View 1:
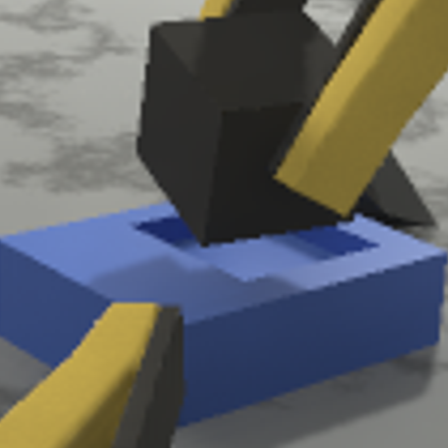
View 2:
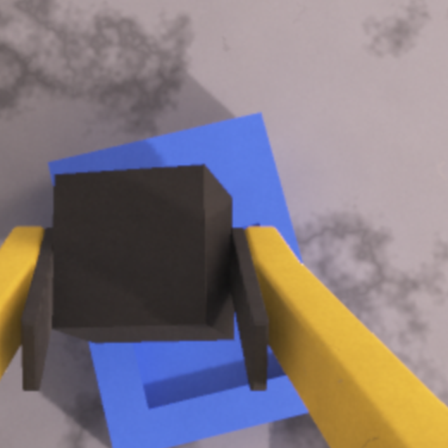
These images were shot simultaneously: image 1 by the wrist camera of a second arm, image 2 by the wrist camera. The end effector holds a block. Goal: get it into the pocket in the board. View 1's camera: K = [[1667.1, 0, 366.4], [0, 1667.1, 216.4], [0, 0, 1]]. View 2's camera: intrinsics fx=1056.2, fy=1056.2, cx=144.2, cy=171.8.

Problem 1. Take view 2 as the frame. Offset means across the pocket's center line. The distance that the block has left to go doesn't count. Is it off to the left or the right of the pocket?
left
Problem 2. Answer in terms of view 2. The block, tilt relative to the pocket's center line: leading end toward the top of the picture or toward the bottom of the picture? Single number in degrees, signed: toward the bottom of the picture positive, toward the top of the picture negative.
3
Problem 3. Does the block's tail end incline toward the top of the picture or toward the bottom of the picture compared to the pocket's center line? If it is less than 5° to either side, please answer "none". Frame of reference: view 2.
none
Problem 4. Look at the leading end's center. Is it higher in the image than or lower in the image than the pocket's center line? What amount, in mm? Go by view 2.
7.0 mm higher
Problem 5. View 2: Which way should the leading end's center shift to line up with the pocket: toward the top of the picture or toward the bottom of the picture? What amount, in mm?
7.0 mm down
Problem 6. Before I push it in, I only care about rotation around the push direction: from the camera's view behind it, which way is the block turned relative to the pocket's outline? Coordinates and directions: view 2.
Clockwise
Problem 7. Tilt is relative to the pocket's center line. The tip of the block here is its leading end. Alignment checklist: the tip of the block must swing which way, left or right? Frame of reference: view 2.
left
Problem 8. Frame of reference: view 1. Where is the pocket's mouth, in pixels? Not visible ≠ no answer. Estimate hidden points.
(255, 235)
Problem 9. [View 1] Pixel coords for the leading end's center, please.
(243, 187)
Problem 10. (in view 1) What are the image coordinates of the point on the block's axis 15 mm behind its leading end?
(257, 106)
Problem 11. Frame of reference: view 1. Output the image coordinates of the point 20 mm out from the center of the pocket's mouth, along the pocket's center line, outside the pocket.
(262, 118)
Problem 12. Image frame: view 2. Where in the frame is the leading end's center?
(163, 270)
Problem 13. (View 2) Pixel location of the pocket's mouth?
(205, 314)
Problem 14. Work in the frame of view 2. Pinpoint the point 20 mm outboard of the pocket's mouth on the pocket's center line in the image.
(211, 304)
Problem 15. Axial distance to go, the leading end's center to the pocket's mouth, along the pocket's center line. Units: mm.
11.5 mm
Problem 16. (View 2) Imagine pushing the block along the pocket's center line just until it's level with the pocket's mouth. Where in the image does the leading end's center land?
(162, 277)
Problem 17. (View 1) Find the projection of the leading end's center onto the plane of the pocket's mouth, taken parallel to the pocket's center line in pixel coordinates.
(239, 256)
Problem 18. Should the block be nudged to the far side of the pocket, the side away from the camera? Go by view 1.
Yes
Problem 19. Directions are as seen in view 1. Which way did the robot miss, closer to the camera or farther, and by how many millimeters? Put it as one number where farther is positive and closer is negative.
-10.4 mm
